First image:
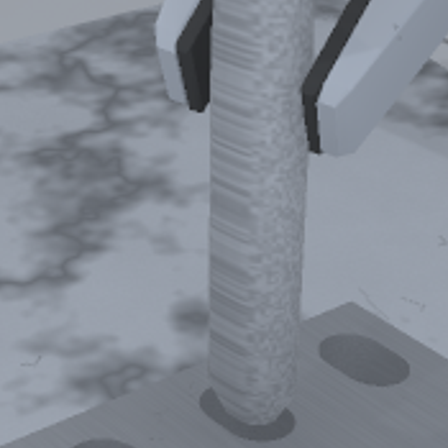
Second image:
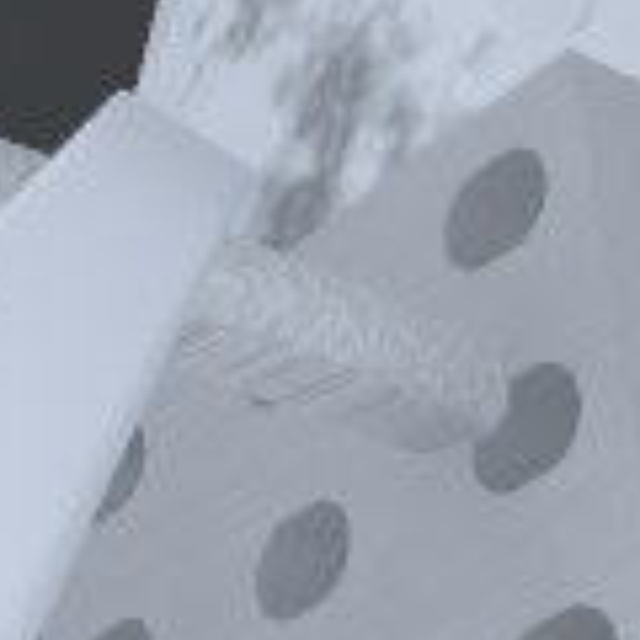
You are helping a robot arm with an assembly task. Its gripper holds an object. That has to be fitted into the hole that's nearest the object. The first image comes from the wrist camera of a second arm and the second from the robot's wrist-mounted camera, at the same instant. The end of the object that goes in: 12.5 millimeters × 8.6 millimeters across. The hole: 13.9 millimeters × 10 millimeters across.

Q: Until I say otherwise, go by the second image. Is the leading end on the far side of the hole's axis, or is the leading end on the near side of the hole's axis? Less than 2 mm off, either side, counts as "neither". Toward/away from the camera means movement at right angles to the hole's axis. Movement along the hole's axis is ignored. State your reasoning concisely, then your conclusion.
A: The second image: leading end at (476,410), hole at (524,427)
The first image: leading end at (251,411), hole at (247,411)
Let g be the gap along the axis, d the offset away from the second image's camera, and s the offset downward in the second image
s ≈ -0.3 mm
In the second image it looks 4.4 mm out along the axis: 0.76 g + 0.65 d = 4.4
In the first image it looks 0.0 mm out along the axis: 0.83 g - 0.55 d + 0.13 s = 0.0
Solving: g = 2.6 mm, d = 3.8 mm
=> Far side
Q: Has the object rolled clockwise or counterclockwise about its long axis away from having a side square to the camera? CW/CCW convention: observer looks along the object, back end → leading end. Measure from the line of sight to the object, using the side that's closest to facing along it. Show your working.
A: Across its leading end, its midline runs from (475,383) to (478,437)
Square to the camera, that would run from (488,382) to (465,438)
So it's rolled about 35° counterclockwise
=> Counterclockwise
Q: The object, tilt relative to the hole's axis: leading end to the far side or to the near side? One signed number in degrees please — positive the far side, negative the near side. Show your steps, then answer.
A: If it were straight, the object would be seen about 51° from end-on
It's seen about 45° from end-on
Its back end leans 51 - 45 = 6° to the near side, so its leading end points to the far side
=> 6
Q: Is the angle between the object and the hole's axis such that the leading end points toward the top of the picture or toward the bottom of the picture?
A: Down
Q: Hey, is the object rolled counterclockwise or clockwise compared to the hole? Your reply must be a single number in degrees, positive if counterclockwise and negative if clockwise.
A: -4
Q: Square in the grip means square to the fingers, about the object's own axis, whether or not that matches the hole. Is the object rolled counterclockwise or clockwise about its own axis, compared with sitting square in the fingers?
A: Clockwise
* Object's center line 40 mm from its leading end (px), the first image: (260,94)
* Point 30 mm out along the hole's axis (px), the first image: (276,198)
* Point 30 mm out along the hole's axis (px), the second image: (238,347)
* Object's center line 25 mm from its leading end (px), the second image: (266,325)
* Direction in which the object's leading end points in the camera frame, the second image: [0.57, 0.35, 0.74]
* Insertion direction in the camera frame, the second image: [0.67, 0.29, 0.69]
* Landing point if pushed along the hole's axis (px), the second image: (498,416)
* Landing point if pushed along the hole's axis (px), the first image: (248,428)
